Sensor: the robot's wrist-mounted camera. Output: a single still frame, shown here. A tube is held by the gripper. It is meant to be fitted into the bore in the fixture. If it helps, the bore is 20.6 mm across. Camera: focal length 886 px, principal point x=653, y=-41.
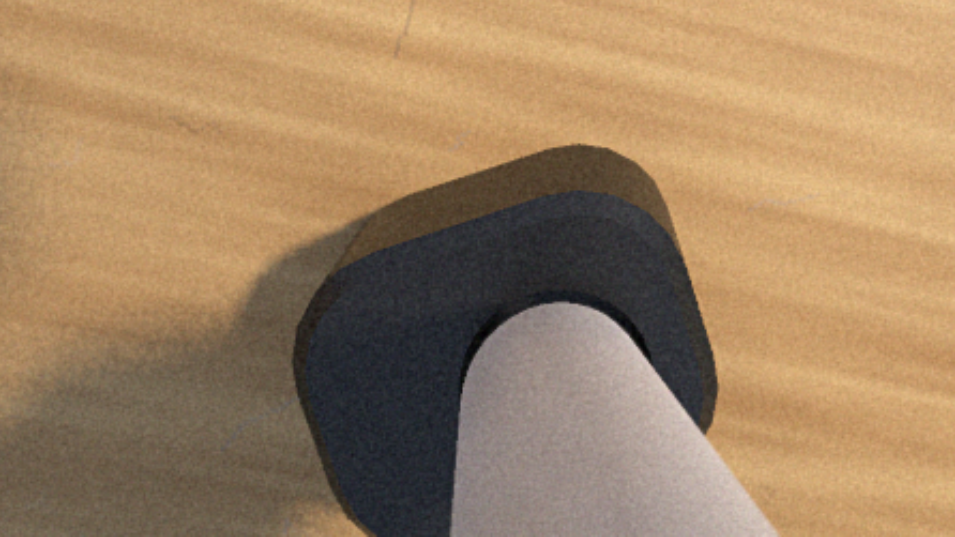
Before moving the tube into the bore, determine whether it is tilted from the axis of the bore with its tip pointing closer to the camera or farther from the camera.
Farther
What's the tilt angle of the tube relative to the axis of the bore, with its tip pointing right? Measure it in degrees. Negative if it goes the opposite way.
-5
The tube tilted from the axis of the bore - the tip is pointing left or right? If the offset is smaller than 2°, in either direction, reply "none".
Left
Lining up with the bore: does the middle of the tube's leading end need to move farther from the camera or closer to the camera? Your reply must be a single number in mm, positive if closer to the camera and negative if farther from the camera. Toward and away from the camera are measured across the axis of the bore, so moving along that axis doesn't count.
-1.3
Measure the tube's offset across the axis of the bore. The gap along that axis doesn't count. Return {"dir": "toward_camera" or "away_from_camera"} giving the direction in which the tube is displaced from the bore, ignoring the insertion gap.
{"dir": "toward_camera"}
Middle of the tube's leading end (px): x=556, y=401
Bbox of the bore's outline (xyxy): [459, 289, 653, 478]
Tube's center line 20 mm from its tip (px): x=577, y=475
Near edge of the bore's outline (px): x=561, y=289
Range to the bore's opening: 10.5 cm
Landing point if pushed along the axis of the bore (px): x=557, y=372
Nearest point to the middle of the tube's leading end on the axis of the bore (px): x=556, y=414
